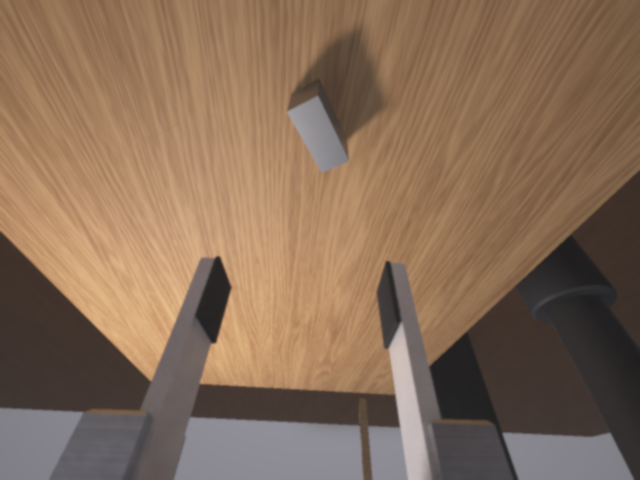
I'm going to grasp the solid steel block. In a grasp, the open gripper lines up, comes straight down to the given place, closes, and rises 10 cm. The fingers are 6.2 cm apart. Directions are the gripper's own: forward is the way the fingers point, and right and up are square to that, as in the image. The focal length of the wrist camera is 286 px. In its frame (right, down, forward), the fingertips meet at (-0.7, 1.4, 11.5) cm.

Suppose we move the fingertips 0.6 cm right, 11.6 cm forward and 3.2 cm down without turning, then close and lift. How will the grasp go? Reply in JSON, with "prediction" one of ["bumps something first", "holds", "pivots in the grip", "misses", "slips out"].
{"prediction": "slips out"}

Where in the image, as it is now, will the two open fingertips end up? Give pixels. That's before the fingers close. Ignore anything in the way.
(281, 175) and (362, 177)

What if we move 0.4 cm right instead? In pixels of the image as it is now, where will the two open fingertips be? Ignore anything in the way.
(237, 272) and (391, 276)

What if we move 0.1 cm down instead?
(227, 273) and (380, 277)

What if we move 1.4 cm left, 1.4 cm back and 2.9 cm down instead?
(201, 335) and (341, 340)

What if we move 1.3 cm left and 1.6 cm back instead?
(180, 306) and (349, 311)

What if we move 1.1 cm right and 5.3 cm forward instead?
(271, 192) and (387, 195)

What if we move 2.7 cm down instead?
(239, 306) and (370, 310)
